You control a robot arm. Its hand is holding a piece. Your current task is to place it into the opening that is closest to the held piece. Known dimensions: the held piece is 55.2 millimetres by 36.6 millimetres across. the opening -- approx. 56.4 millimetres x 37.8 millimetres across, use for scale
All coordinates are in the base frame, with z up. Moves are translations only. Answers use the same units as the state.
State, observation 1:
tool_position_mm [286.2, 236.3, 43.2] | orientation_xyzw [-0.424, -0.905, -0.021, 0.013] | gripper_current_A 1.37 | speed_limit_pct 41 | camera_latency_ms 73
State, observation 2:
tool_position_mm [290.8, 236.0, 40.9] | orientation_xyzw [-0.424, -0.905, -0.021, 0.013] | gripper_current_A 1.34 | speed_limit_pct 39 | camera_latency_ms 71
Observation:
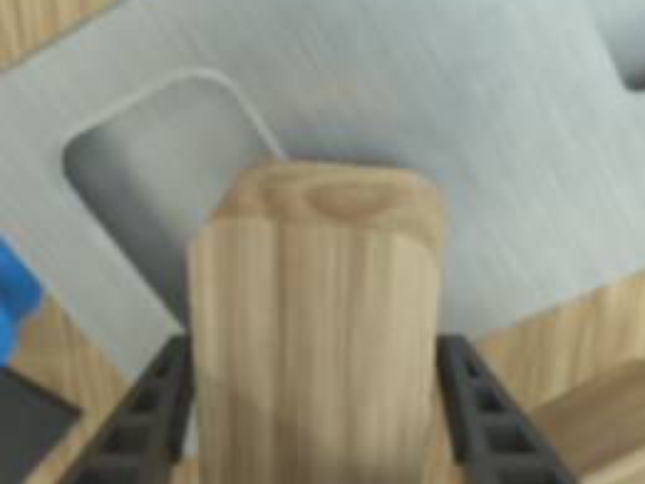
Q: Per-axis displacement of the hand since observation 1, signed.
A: [4.6, -0.3, -2.3]
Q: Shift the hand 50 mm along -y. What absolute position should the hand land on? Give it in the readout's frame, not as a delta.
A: [290.8, 186.0, 40.9]
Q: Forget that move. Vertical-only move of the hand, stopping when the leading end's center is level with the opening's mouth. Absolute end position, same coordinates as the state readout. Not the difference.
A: [290.8, 236.0, 28.3]
